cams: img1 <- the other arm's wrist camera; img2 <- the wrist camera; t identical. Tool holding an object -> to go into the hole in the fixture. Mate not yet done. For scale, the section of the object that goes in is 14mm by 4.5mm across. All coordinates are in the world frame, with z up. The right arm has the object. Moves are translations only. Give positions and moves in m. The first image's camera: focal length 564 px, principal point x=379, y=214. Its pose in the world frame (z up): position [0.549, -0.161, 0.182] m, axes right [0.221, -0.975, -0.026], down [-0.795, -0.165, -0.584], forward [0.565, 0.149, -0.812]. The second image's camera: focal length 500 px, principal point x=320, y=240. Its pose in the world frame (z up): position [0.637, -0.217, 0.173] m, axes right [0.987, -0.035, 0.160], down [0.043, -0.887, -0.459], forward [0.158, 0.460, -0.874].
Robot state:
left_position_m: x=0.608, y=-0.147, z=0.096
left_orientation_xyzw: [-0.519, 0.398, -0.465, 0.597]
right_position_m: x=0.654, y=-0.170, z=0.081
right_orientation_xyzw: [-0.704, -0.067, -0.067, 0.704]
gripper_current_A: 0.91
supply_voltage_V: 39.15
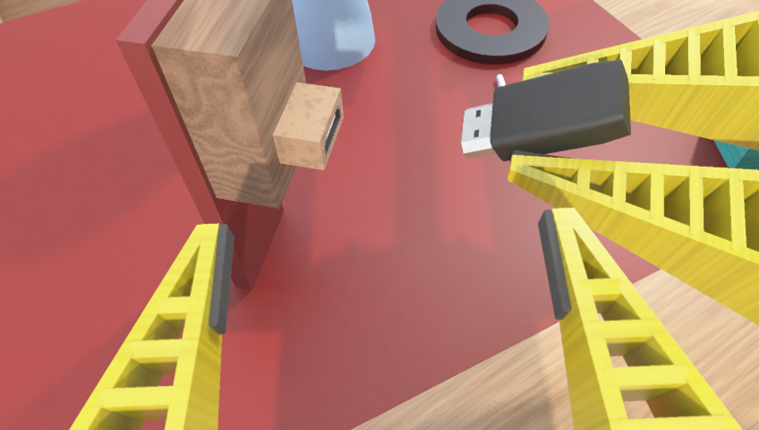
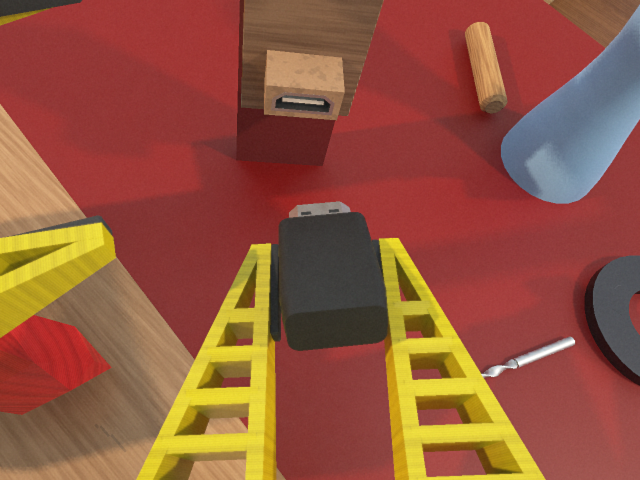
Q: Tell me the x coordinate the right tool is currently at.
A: 0.654 m

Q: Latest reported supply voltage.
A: 39.15 V

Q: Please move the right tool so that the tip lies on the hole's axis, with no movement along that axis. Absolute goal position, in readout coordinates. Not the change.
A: x=0.651, y=-0.170, z=0.077
